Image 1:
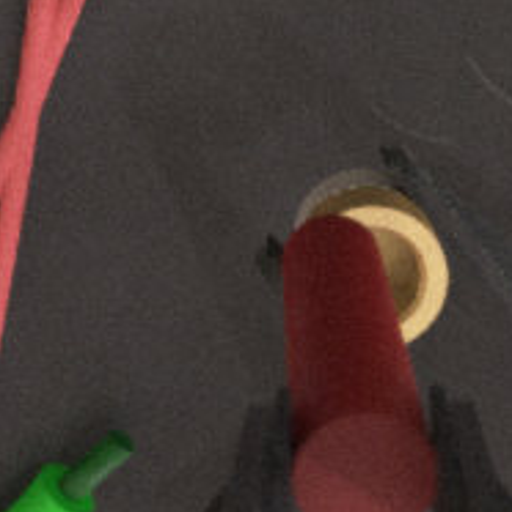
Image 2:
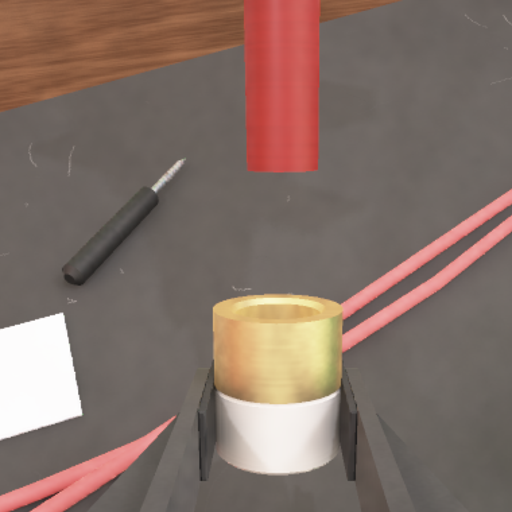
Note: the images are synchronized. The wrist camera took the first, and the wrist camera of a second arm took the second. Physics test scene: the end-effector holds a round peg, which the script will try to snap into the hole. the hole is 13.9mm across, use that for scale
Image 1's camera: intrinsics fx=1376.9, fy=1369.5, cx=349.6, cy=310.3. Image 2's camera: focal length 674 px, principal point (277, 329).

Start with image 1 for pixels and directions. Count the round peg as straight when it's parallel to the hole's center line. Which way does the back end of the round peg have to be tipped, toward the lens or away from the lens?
Toward the lens

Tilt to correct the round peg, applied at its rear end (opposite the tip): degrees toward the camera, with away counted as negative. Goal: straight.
2°

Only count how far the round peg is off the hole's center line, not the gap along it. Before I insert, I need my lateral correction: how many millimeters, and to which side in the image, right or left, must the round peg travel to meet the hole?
5 mm, right

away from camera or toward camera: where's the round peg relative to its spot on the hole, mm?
toward camera, 10 mm

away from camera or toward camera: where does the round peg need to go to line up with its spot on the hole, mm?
away from camera, 10 mm

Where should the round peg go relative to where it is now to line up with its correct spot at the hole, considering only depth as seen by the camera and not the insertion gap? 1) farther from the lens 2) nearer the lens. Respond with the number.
1
